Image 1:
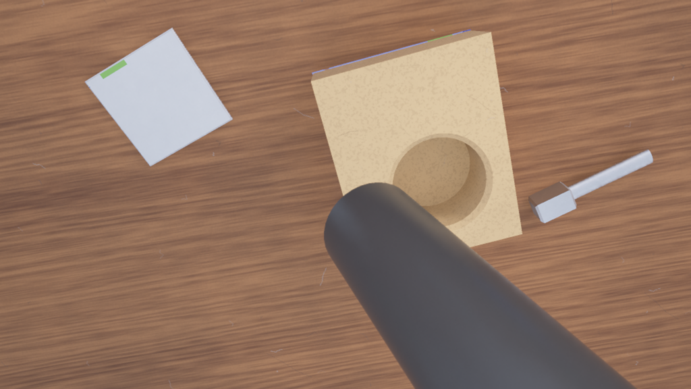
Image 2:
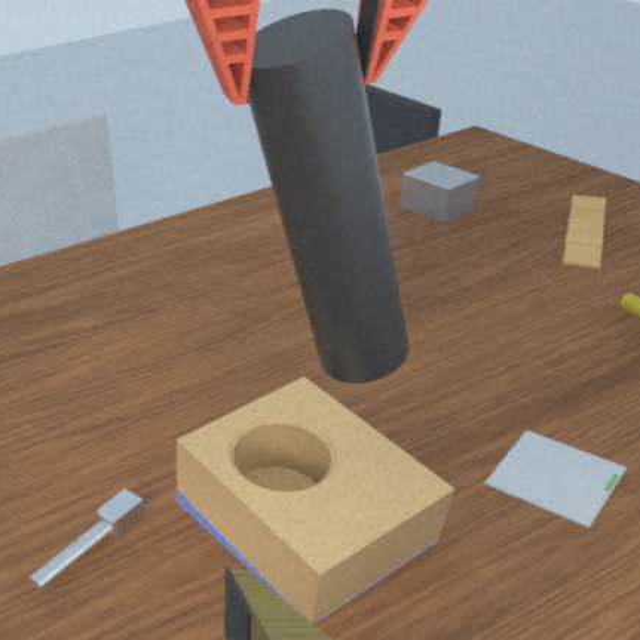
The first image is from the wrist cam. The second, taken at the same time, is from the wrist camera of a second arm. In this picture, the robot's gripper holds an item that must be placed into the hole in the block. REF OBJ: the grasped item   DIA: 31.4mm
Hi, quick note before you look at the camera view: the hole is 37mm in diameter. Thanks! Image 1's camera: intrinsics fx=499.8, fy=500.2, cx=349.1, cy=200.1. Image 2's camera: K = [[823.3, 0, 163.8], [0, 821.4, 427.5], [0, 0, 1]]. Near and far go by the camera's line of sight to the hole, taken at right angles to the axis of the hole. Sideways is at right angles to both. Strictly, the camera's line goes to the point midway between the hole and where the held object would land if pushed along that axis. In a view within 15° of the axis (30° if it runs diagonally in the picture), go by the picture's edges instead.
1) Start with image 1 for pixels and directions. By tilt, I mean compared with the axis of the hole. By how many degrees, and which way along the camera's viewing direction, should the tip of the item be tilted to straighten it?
11° away from the camera
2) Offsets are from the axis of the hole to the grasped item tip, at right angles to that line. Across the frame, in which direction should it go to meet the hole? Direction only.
right
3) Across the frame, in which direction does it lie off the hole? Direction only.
left
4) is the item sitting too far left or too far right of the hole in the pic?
too far left
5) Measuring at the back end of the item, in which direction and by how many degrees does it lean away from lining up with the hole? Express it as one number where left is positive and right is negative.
-14°
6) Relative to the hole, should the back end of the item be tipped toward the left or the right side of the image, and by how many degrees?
Toward the left side, 14 degrees
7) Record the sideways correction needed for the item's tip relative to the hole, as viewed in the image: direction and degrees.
Right, 14°
